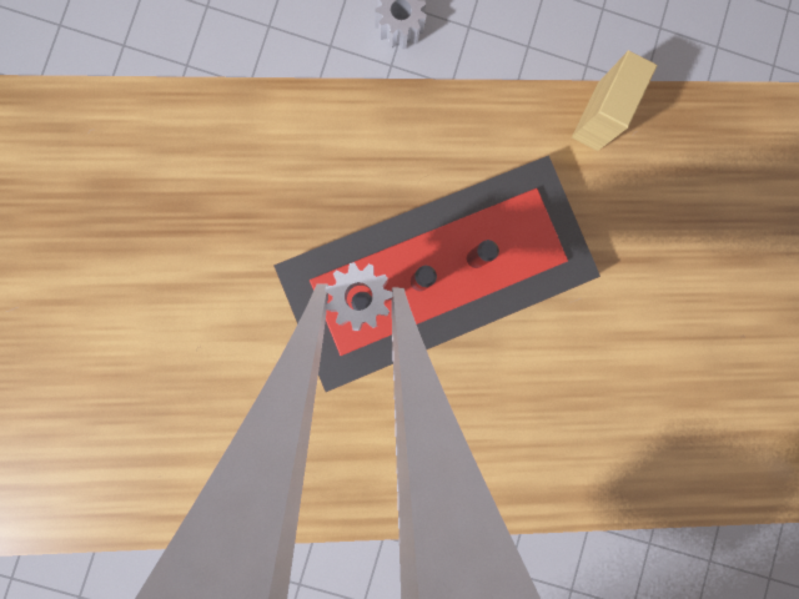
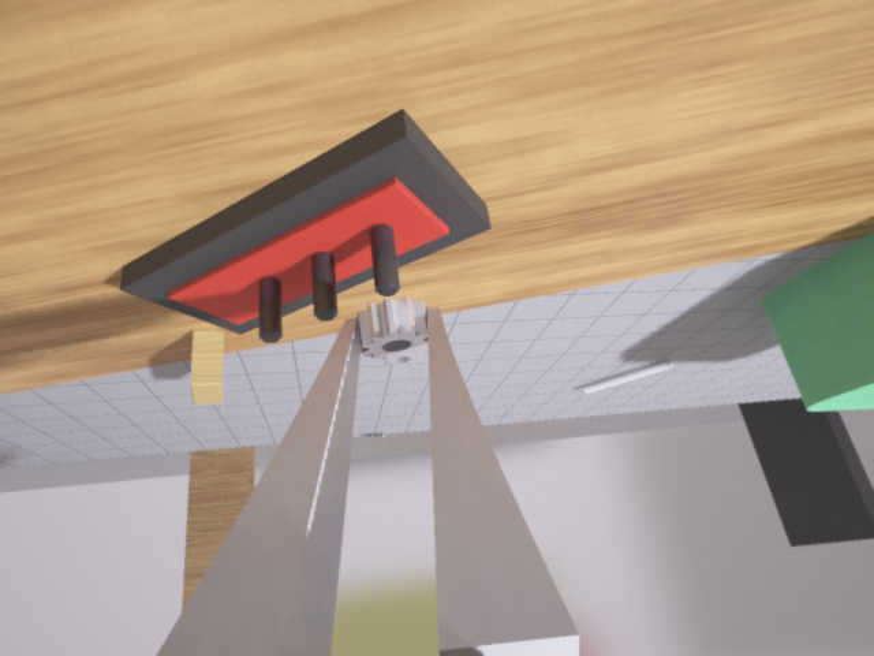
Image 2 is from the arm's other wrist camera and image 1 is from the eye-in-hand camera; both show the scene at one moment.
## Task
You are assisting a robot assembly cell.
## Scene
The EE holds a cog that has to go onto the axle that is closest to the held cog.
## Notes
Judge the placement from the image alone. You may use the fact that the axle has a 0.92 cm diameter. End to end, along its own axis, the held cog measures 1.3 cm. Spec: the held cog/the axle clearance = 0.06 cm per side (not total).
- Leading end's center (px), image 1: [360, 298]
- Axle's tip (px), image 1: [362, 302]
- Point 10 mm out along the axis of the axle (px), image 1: [361, 301]
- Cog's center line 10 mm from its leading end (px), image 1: [359, 296]
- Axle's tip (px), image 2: [388, 292]
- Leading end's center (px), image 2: [392, 313]
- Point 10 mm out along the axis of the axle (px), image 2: [390, 317]
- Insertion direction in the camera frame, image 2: [-0.13, -0.90, 0.41]
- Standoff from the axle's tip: 8.0 mm
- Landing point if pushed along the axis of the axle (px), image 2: [389, 293]
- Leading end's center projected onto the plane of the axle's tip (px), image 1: [361, 299]

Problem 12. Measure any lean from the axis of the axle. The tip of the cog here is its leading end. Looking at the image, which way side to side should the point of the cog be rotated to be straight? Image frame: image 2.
Right

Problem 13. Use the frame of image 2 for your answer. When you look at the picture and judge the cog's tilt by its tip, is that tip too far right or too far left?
The tip is too far left.

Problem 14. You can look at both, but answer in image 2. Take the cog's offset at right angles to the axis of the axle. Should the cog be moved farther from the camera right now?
No

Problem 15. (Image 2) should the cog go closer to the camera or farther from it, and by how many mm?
closer to the camera, 0.9 mm

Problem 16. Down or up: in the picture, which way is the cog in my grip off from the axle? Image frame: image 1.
up
